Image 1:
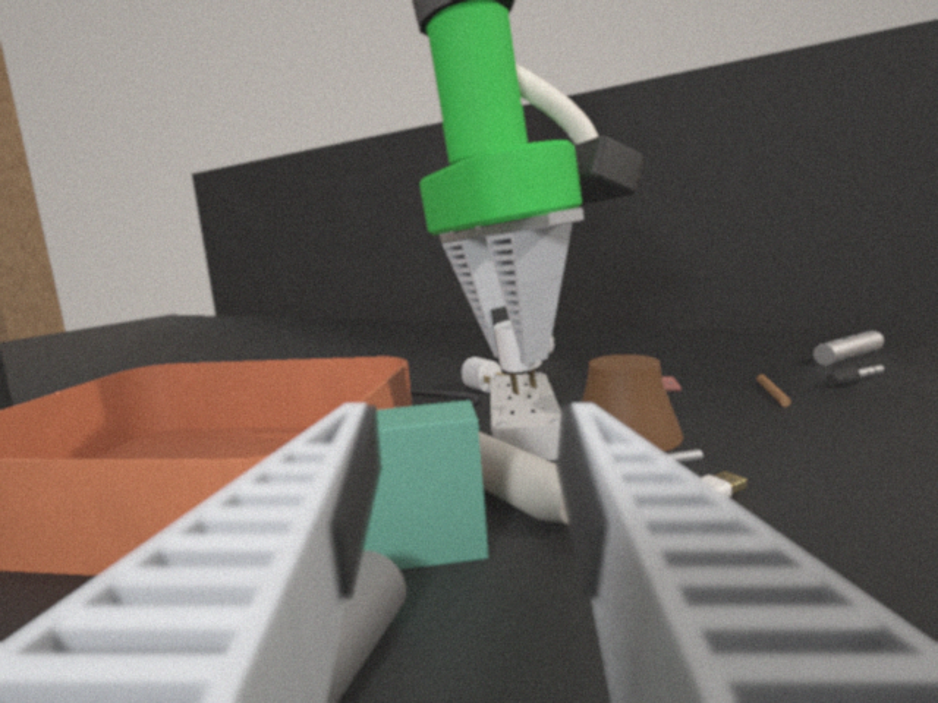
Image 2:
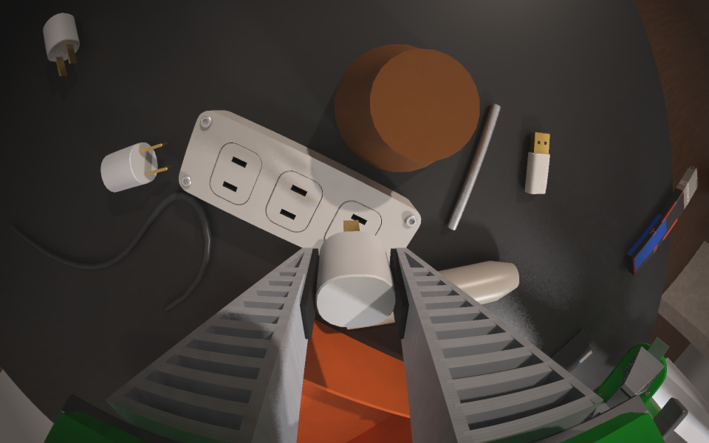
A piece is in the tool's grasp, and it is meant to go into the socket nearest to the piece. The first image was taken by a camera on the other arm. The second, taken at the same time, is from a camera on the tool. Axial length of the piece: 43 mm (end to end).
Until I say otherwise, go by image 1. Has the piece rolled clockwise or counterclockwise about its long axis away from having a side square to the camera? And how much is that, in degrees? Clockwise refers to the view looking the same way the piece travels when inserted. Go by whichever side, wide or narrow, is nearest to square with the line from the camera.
Can't tell exactly from this view: probably between 11° counterclockwise and 41° counterclockwise. A closer look or another angle would help.
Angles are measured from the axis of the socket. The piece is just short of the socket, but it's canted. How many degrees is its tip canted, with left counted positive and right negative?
-6°
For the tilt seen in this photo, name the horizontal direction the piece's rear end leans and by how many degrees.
Left, 6°
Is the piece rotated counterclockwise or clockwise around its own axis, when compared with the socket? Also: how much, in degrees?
28° counterclockwise
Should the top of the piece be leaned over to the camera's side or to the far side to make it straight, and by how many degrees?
To the far side, 4 degrees.
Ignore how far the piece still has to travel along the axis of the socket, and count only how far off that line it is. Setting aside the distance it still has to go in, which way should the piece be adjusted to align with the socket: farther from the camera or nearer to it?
Nearer
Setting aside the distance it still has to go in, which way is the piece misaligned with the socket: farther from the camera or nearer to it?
Farther
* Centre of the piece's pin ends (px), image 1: [524, 391]
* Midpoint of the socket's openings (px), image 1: [522, 411]
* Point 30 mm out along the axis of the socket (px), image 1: [519, 363]
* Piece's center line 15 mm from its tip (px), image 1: [521, 368]
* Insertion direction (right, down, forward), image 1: [0.07, 0.98, 0.21]
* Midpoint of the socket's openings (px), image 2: [352, 230]
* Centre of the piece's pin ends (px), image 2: [350, 234]
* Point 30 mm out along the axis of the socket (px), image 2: [355, 261]
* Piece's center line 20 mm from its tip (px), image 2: [352, 261]
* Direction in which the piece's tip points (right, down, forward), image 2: [-0.05, -0.46, 0.89]
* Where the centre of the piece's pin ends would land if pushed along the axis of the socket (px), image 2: [350, 224]
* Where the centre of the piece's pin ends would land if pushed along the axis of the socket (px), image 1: [526, 410]
